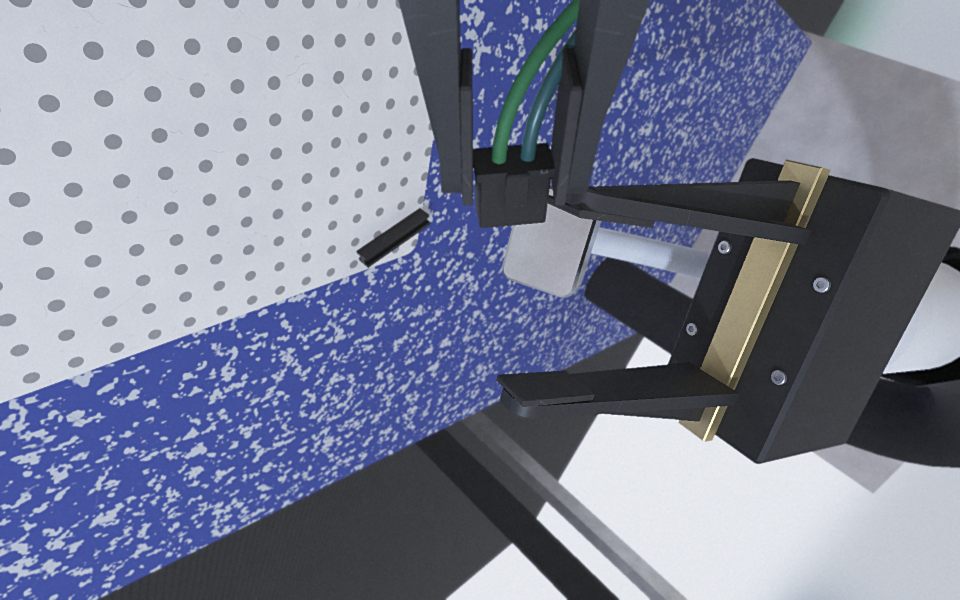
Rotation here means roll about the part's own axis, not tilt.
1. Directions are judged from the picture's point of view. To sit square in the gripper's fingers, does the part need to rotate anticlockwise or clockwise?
clockwise
